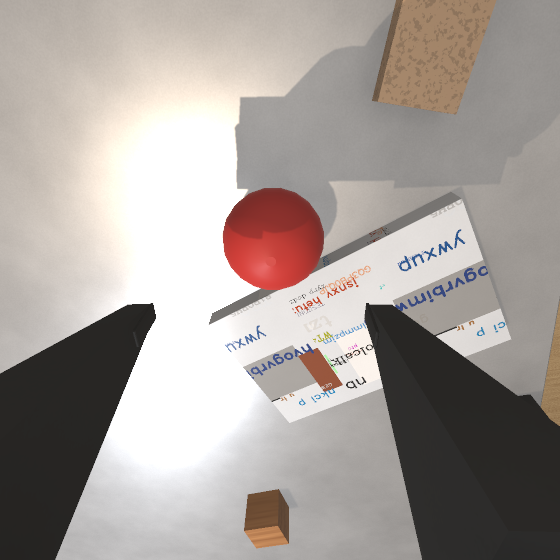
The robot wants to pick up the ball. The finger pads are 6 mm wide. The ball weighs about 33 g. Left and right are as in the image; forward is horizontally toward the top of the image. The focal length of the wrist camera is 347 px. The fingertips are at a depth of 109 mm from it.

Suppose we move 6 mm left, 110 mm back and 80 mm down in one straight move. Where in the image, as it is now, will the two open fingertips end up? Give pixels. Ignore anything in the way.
(215, 381) and (314, 381)

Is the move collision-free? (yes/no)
no

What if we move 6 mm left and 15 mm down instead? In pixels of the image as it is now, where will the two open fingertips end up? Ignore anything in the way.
(151, 286) and (338, 286)

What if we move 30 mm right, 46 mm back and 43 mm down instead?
(263, 341) and (399, 341)

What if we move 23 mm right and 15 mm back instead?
(231, 347) and (430, 348)

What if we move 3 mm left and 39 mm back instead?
(165, 397) and (344, 399)

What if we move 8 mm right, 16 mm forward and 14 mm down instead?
(185, 248) and (386, 247)

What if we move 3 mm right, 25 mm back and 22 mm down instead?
(191, 331) and (354, 332)
